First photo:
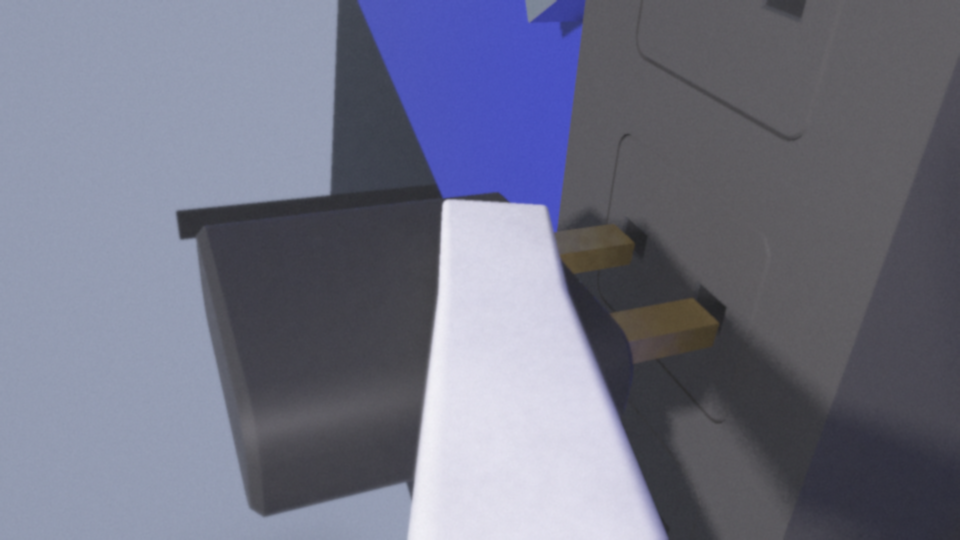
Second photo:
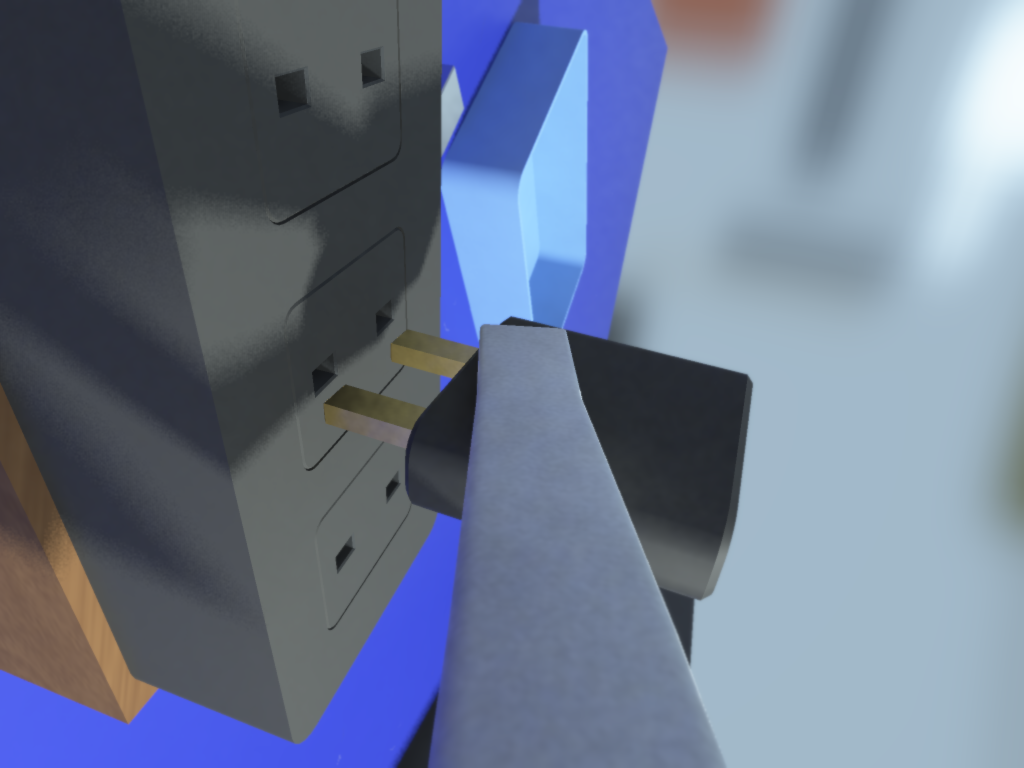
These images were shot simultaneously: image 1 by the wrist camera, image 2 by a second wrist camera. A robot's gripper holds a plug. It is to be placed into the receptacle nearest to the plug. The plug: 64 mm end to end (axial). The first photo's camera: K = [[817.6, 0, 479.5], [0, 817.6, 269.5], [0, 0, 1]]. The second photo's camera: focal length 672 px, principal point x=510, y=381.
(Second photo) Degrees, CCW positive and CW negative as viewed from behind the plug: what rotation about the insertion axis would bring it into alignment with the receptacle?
2°
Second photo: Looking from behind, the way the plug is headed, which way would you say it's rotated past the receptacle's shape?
Clockwise.
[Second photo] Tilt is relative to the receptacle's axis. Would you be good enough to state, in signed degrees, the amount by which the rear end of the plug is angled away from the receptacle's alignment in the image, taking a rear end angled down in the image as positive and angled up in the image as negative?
+2°
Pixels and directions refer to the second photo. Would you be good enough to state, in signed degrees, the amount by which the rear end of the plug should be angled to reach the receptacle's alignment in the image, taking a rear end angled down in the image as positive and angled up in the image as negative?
-2°
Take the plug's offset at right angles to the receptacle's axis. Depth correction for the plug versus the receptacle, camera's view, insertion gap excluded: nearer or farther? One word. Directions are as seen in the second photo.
farther
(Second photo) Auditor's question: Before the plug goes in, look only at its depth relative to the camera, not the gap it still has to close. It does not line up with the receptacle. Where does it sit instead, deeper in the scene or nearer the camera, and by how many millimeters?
Nearer the camera, 2.7 mm
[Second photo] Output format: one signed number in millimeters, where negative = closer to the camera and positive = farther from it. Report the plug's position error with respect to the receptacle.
-2.7
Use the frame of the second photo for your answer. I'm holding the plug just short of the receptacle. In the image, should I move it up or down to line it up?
up
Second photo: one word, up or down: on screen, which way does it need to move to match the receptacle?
up
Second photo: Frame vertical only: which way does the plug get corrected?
Toward the top
